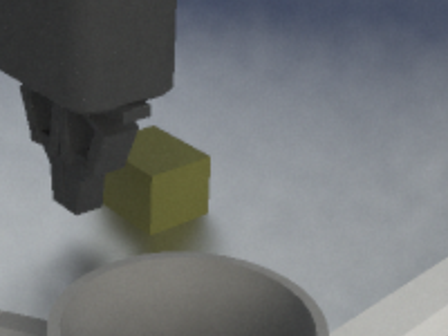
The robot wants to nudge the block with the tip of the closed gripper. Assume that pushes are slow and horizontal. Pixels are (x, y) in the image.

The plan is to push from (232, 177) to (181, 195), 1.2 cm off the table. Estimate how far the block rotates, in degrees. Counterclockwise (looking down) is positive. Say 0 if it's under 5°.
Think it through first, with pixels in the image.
In the image, it goes mostly left.
The center of mass is at (152, 178). Projected to the push's height, it's at (151, 184).
The push's line passes below the center of mass.
Pushing left, below the center of mass, turns it clockwise.
Answer: -20
